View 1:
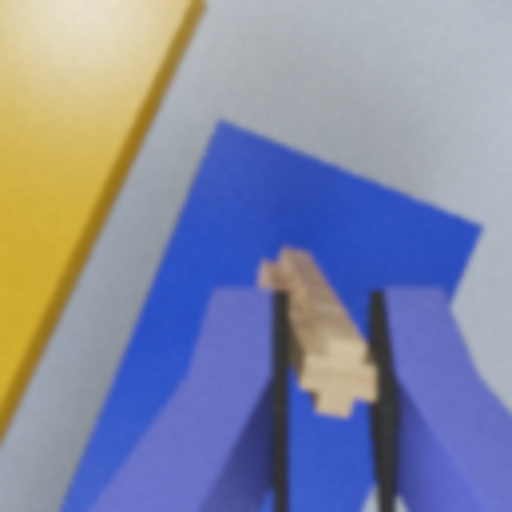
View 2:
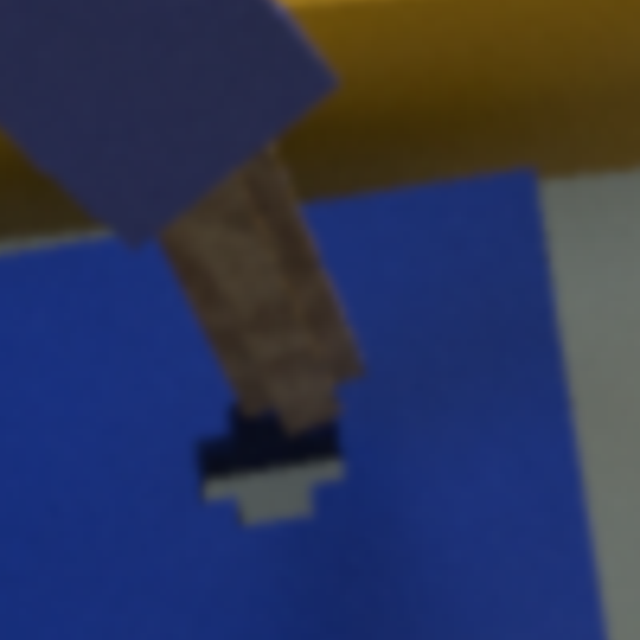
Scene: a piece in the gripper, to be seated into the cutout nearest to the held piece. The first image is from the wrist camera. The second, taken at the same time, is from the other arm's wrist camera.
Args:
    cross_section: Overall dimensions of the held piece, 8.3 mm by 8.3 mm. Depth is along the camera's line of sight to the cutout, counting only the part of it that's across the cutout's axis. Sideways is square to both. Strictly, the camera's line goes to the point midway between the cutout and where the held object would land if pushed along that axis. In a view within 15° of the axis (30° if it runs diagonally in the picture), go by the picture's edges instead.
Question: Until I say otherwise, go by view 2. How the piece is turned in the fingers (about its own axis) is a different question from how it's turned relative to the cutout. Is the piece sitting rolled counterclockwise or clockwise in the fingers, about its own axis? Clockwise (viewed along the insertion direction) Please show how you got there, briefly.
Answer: Across its leading end, its midline runs from (237, 395) to (359, 353)
Square in the fingers, that would run from (242, 405) to (354, 343)
So it's rolled about 12° clockwise
Final answer: clockwise

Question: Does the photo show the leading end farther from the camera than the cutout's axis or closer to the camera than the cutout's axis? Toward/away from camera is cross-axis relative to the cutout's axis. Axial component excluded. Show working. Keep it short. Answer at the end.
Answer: View 2: leading end at (298, 374), cutout at (268, 459)
View 1: leading end at (288, 278), cutout at (296, 302)
Let g be the gap along the axis, d the offset away from view 2's camera, and s the offset to the right in view 2
s ≈ 3.8 mm
In view 2 it looks 4.3 mm out along the axis: 0.59 g + 0.81 d - 0.01 s = 4.3
In view 1 it looks -3.3 mm out along the axis: 0.23 g - 0.68 d - 0.7 s = -3.3
Solving: g = 4.1 mm, d = 2.3 mm
Final answer: farther

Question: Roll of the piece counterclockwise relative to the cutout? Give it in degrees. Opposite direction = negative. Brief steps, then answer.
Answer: Across its leading end, its midline runs from (237, 395) to (359, 353)
Matched to the cutout, that would run from (235, 386) to (361, 362)
So it's rolled about 10° counterclockwise
Final answer: +10

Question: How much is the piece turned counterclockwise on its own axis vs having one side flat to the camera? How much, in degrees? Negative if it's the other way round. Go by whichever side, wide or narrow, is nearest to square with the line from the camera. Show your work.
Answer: Across its leading end, its midline runs from (237, 395) to (359, 353)
Square to the camera, that would run from (239, 399) to (358, 349)
So it's rolled about 5° clockwise
Final answer: -5
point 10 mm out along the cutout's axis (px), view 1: (305, 315)
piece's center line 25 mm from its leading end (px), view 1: (311, 321)
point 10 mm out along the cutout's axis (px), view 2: (231, 369)
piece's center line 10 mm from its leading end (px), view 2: (255, 280)
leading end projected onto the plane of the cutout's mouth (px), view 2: (313, 412)
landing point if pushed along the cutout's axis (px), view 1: (285, 273)
